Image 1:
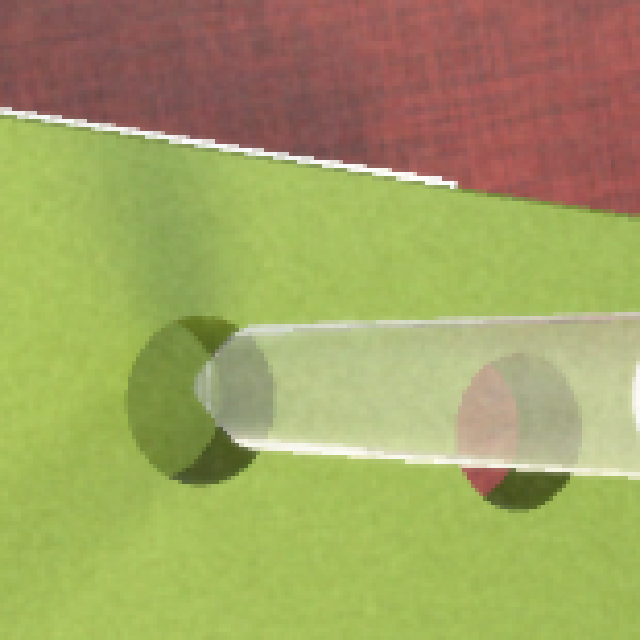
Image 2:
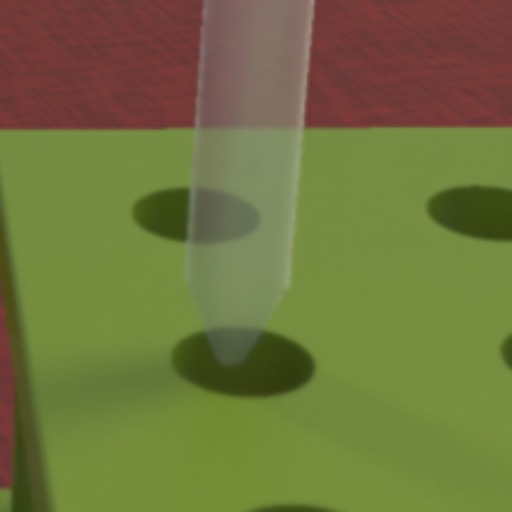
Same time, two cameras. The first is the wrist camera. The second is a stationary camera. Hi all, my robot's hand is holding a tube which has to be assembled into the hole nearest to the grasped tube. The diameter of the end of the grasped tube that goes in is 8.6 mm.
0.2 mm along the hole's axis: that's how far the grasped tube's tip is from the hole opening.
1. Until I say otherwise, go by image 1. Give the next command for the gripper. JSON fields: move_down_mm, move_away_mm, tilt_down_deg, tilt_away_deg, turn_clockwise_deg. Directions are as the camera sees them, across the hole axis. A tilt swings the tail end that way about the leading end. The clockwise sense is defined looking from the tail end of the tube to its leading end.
{"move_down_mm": 1.0, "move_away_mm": -0.2, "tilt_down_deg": 0, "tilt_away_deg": 0, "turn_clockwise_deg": 0}
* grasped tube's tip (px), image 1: (205, 386)
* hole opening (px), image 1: (202, 400)
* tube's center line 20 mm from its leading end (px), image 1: (366, 389)
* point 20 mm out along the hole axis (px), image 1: (362, 405)
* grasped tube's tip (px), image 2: (230, 359)
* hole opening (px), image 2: (242, 361)
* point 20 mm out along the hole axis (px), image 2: (260, 148)
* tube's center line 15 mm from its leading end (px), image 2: (242, 201)
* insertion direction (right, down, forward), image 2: [-0.01, 0.89, 0.45]
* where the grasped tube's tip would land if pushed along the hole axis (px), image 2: (230, 360)
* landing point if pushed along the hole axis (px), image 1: (204, 386)
